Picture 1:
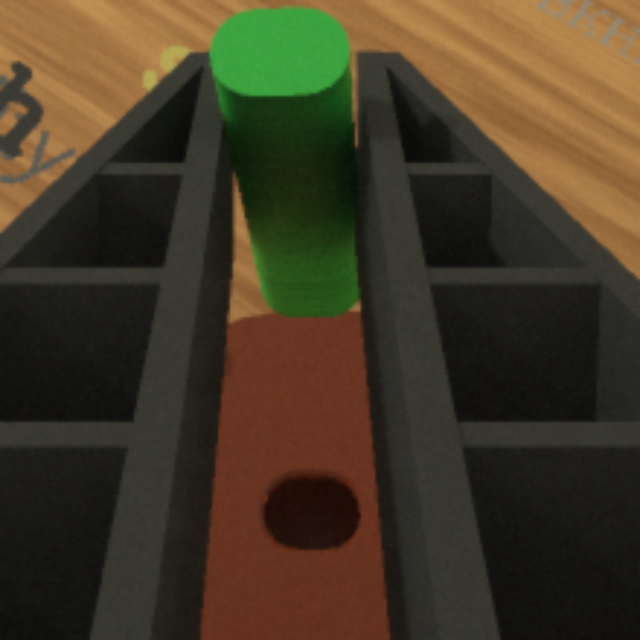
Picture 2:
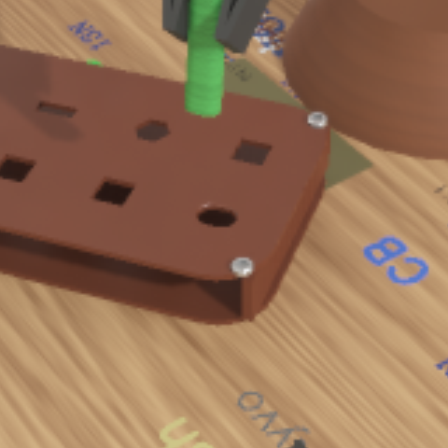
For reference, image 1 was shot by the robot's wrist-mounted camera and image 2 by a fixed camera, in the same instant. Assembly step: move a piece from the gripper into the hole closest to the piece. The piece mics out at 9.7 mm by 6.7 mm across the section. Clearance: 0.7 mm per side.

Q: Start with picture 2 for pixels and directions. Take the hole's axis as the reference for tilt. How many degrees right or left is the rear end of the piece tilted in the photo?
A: 4° right.
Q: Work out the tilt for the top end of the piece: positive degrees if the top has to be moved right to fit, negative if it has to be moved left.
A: -4°
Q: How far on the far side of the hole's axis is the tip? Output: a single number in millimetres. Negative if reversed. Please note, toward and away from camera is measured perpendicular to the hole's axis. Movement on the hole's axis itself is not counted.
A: -8.4
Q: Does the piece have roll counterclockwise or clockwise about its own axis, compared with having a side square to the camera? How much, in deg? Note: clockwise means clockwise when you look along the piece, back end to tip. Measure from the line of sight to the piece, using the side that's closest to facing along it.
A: Hard to tell from this view: somewhere between 29° clockwise and 0°. A closer look or another angle would help.
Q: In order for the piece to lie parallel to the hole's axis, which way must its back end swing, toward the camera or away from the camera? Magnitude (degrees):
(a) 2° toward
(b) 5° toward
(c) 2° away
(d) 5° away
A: a
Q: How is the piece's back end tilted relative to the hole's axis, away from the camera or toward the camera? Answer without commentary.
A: away
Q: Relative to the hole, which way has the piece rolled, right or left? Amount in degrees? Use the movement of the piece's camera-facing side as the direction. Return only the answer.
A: 0°
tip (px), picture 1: (311, 282)
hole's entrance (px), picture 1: (312, 510)
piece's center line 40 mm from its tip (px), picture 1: (286, 103)
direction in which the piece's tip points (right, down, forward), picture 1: [0.05, 0.52, 0.85]
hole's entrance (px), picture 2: (216, 215)
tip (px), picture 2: (202, 107)
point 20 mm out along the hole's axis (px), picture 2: (215, 160)
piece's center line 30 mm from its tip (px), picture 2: (208, 10)
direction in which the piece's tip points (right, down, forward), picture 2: [-0.06, 0.85, 0.53]
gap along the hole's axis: 44.7 mm
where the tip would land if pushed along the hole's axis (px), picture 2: (206, 236)
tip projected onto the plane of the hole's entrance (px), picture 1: (308, 432)
